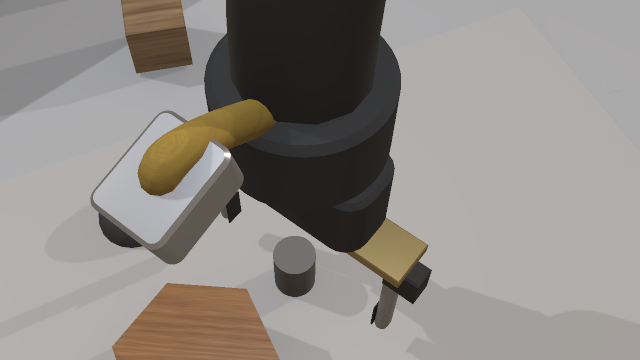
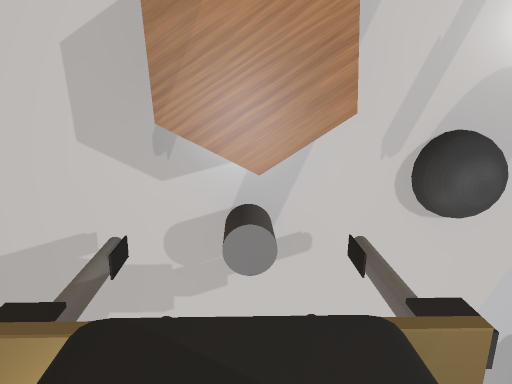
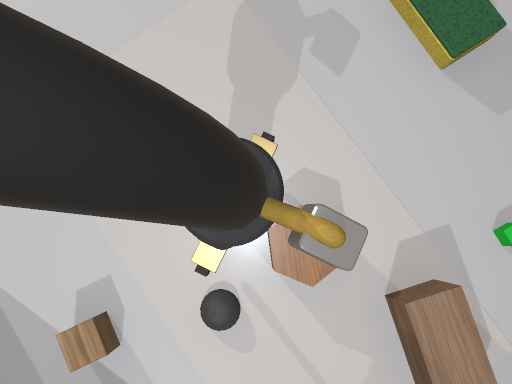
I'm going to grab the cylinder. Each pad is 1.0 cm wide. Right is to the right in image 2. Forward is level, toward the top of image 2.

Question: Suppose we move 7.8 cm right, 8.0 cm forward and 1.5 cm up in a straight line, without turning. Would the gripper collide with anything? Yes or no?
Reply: Yes
